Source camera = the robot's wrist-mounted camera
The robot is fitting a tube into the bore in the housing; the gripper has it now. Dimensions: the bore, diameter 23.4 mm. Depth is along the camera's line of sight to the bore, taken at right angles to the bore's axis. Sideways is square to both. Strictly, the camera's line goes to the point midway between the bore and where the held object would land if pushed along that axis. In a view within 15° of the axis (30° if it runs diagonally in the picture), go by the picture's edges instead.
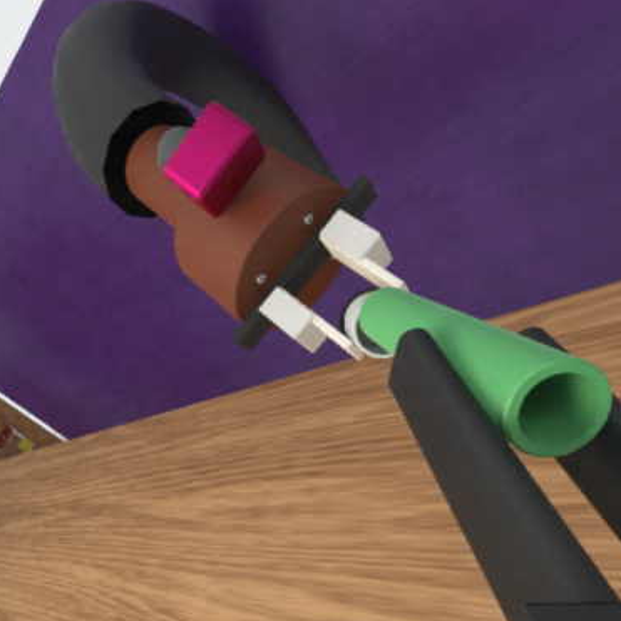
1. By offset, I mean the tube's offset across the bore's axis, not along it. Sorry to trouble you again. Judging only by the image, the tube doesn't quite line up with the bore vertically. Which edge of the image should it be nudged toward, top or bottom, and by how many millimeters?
Bottom, 5 mm

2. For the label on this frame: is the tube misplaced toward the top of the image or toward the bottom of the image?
Top

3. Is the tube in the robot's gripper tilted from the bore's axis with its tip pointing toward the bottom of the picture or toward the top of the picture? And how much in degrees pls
up, 1 deg

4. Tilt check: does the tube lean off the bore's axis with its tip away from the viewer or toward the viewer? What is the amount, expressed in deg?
toward, 7 deg

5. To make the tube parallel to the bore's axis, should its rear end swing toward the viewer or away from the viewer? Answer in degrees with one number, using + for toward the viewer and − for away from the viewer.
7

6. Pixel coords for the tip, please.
(386, 314)

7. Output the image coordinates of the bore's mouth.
(384, 327)

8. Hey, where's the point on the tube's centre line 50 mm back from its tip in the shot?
(440, 344)

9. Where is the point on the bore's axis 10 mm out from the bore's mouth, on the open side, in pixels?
(390, 330)

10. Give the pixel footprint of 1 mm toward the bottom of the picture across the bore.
2.5

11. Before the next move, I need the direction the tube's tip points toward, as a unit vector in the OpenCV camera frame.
[-0.01, -0.32, 0.95]

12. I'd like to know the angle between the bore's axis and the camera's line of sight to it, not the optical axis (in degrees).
15 deg

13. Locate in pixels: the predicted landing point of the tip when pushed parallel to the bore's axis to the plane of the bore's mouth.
(386, 314)

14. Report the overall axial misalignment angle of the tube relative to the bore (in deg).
7 deg
